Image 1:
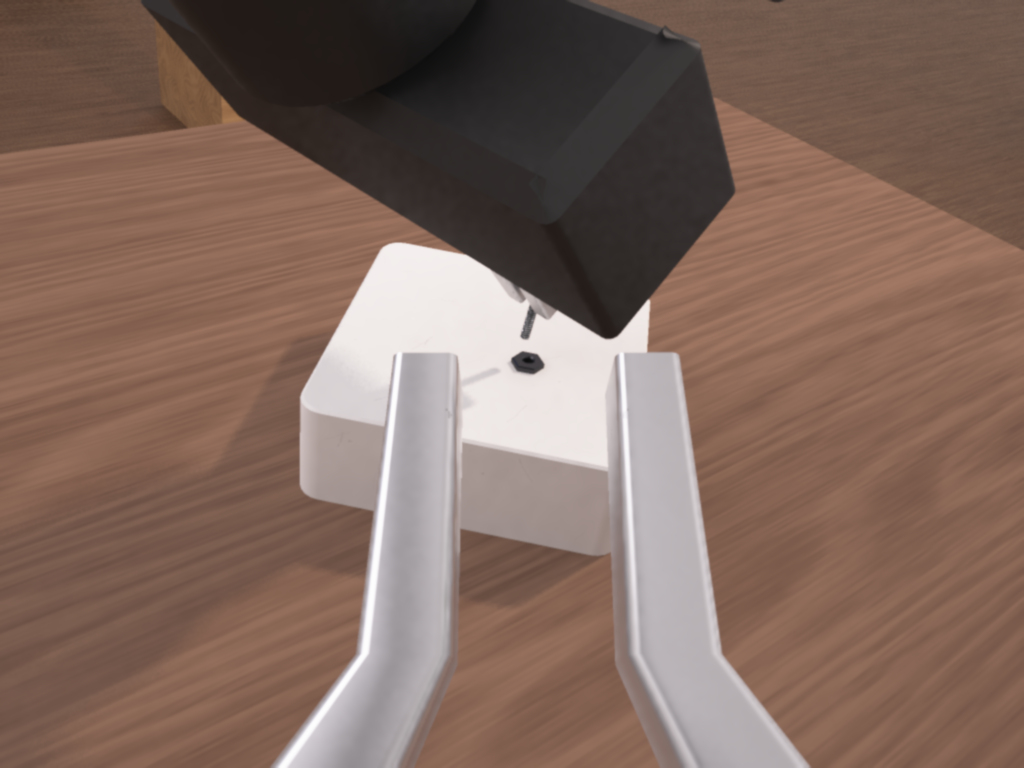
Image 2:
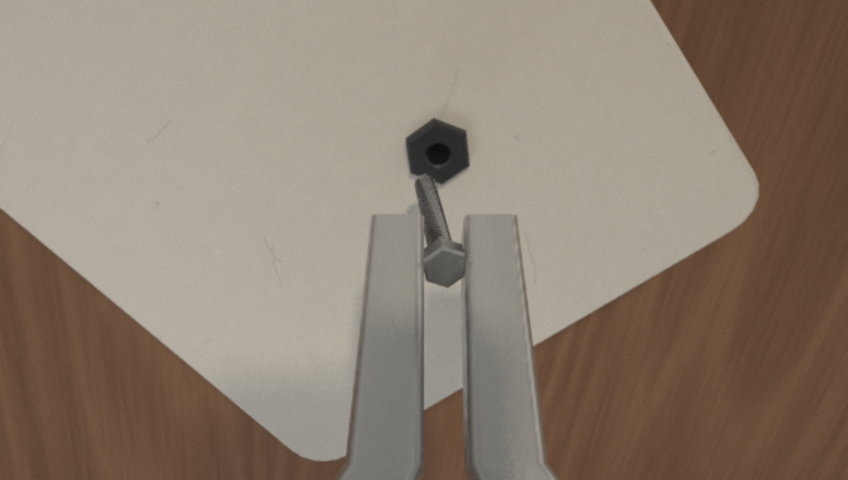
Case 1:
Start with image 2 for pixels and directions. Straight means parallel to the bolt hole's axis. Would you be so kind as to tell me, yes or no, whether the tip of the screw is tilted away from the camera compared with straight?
Yes
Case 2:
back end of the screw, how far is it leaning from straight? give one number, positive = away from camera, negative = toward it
-4°
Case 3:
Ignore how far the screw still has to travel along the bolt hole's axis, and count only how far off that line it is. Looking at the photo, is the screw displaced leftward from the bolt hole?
Yes
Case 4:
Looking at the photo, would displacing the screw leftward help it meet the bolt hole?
No
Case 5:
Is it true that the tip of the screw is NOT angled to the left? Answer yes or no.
no
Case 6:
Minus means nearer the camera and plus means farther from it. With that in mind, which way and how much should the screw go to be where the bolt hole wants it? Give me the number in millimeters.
-0.7 mm
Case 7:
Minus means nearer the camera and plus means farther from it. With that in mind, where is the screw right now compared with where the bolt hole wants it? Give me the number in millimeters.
+0.7 mm
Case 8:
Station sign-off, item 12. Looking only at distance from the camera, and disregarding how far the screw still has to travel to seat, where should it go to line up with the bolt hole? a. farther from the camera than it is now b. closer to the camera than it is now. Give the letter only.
b
